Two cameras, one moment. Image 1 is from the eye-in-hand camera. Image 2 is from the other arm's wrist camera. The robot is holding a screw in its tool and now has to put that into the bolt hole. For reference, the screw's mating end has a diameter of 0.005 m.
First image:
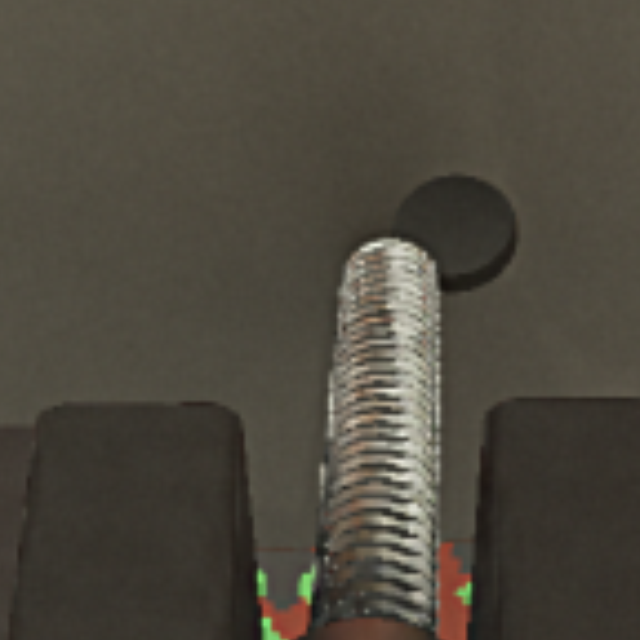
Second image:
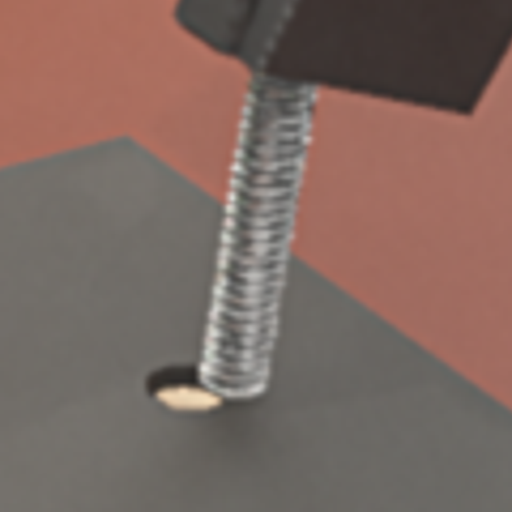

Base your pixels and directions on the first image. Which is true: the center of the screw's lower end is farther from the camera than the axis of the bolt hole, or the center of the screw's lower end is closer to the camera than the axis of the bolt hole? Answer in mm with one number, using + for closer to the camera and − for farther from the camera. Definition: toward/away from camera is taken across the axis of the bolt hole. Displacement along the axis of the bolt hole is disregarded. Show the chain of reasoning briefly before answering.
The first image: tip at [390, 280], bolt hole at [454, 235]
The second image: tip at [232, 382], bolt hole at [187, 386]
Let g be the gap along the axis, d the offset away from the first image's camera, and s the offset to the right in the first image
s ≈ -3.4 mm
In the first image it looks 1.8 mm out along the axis: 0.4 g + 0.91 d + 0.04 s = 1.8
In the second image it looks 0.5 mm out along the axis: 0.86 g + 0.31 d + 0.4 s = 0.5
Solving: g = 1.7 mm, d = 1.4 mm
=> -1.4
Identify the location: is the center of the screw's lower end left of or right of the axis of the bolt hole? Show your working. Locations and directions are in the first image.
Tip at [390, 280], bolt hole at [454, 235]
Gap along the axis ≈ 1.6 mm
Pushed straight in, it lands at [389, 267]
Its miss has a component of 67.5 px left
Scale that way ≈ 19.66 px/mm
Offset = 67.5 / 19.66 = 3.4 mm
=> left
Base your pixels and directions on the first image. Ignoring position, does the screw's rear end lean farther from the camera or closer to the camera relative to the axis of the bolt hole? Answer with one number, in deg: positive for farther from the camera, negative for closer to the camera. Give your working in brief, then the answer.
If it were straight, the screw would be seen about 25° from end-on
It's seen about 28° from end-on
Its rear end leans 28 - 25 = 3° farther from the camera, so its tip points closer to the camera
=> 3
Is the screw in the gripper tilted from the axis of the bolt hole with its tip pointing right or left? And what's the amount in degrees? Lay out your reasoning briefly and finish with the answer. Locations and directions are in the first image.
Tip at [390, 280]
20 mm back along its center line: [379, 508]
If it were straight, that would be at [399, 486]
The difference has a component of 23.0 px left
At about 24.38 px/mm, that's 23.0 / 24.38 = 0.9 mm
Its rear end leans asin(0.9 / 20) = 3° that way, so its tip points right
=> 3 degrees right
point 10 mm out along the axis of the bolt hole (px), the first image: [465, 322]
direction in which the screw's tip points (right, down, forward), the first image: [0.05, -0.59, 0.81]
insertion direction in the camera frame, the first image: [0.01, -0.54, 0.84]
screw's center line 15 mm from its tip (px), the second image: [263, 198]
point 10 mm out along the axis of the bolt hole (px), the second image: [197, 265]
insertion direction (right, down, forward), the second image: [0.02, 0.77, 0.63]
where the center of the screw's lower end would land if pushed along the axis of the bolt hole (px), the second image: [231, 400]
